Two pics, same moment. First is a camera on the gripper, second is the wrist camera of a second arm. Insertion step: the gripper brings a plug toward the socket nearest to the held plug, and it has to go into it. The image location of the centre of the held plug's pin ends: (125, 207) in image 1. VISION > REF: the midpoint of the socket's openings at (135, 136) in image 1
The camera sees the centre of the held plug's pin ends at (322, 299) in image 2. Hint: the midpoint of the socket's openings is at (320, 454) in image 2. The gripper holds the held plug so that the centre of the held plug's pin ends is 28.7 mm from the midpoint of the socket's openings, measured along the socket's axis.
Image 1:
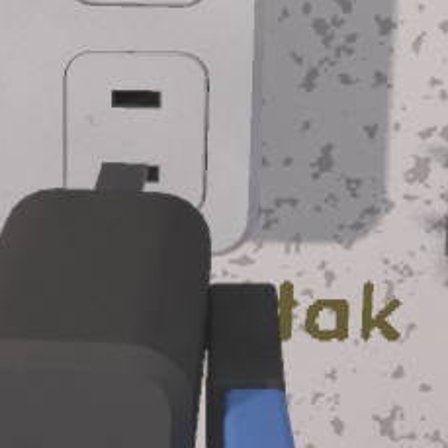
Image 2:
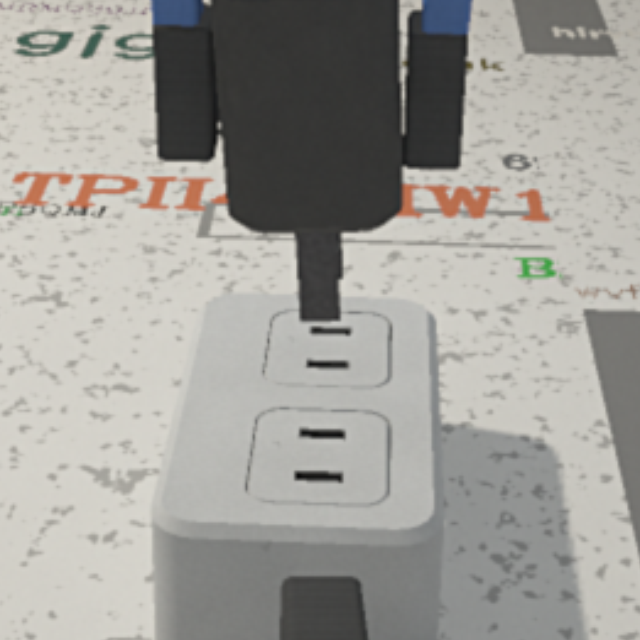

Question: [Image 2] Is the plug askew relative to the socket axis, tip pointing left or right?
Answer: Right
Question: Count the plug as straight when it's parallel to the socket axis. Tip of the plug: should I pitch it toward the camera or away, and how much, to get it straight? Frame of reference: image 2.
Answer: Toward, 3°
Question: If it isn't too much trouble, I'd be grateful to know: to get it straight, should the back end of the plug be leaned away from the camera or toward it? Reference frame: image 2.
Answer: Away
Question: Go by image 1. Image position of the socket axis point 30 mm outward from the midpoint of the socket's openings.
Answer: (125, 211)
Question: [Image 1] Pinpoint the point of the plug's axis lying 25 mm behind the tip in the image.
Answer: (101, 298)
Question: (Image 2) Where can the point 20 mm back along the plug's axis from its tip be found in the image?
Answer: (316, 185)
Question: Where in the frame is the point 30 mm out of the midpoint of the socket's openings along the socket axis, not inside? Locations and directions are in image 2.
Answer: (323, 292)
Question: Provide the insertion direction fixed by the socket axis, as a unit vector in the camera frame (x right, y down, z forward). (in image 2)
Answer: [-0.02, 0.91, 0.41]
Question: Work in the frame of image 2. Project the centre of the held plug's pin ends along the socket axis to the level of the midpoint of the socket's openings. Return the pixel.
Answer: (319, 454)
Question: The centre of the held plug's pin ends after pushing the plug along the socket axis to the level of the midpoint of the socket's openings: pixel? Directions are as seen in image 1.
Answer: (134, 136)
